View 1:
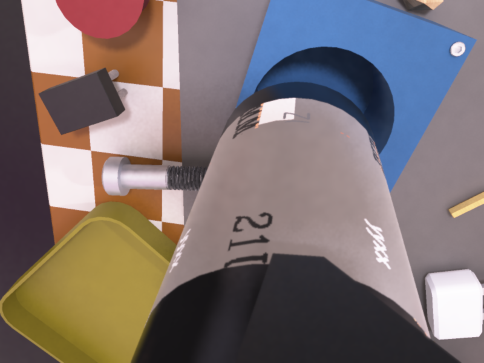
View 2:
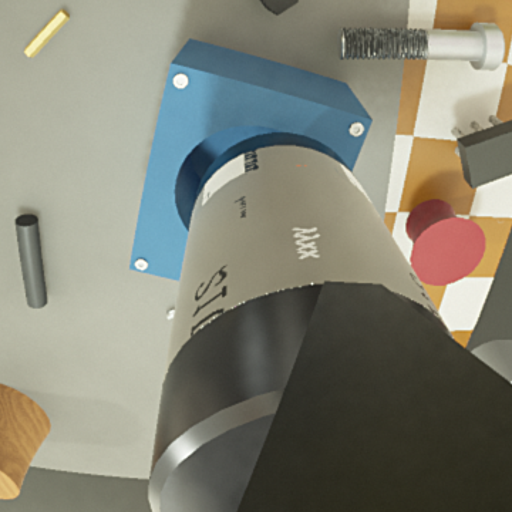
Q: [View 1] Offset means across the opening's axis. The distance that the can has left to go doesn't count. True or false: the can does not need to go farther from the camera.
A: True
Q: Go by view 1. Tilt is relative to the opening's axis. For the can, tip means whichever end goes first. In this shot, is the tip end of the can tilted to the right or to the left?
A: It's tilted to the right.
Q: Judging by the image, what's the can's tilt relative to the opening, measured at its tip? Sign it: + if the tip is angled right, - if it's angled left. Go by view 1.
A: 2°
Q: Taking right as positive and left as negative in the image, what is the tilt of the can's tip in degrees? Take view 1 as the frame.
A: 2°
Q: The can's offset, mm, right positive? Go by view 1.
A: -11.5 mm
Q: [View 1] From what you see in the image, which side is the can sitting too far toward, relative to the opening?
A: The left
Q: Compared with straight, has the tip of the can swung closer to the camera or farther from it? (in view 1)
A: closer
